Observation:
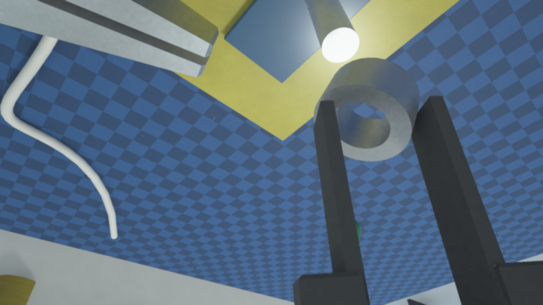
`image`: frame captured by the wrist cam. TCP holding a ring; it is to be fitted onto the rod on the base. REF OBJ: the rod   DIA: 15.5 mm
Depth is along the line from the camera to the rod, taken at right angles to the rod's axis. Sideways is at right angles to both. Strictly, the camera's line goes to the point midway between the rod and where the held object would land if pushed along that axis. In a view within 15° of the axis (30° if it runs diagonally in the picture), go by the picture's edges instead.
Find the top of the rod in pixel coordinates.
(340, 45)
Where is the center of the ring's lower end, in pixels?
(371, 97)
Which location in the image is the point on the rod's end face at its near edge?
(333, 30)
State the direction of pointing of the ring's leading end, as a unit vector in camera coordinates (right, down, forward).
[0.44, -0.67, 0.59]
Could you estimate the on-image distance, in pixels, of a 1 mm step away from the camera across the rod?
2.1
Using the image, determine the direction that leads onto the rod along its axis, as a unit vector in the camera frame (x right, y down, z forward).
[-0.05, -0.73, 0.68]
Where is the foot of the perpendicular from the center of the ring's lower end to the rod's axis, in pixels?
(361, 96)
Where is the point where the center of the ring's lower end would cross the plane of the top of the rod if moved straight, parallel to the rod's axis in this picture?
(348, 47)
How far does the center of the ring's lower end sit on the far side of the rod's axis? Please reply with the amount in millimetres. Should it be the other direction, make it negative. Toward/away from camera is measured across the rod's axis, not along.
2.5
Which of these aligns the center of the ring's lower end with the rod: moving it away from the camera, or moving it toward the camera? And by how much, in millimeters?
Toward, 2.5 mm
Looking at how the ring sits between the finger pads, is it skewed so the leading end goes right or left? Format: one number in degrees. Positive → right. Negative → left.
29
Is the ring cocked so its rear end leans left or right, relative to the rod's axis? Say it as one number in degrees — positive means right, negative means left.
-26
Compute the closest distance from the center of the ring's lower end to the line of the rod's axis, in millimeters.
3.7 mm
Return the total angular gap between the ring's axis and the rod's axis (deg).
29 degrees
